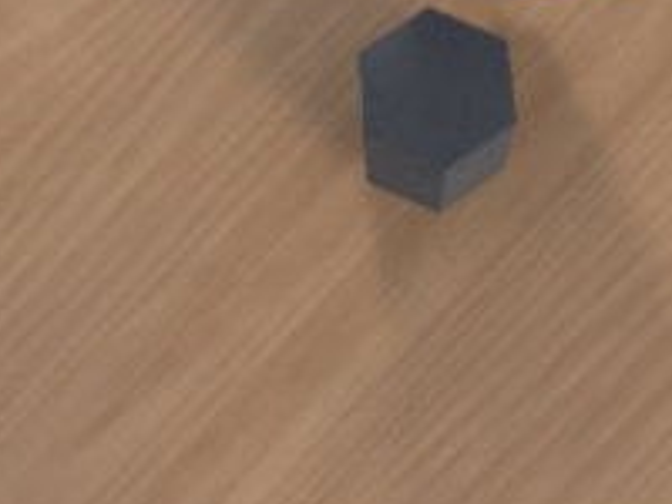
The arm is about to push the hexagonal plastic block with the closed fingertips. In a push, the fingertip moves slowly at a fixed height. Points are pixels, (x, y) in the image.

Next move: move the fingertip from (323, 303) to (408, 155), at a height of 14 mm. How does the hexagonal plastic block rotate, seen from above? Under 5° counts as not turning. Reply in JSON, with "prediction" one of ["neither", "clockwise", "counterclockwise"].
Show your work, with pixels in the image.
In the image, it goes mostly up.
The center of mass is at (434, 114). Projected to the push's height, it's at (433, 119).
The push's line passes through the center of mass.
Pushing up, through the center of mass, slides it with almost no turn.
Answer: {"prediction": "neither"}
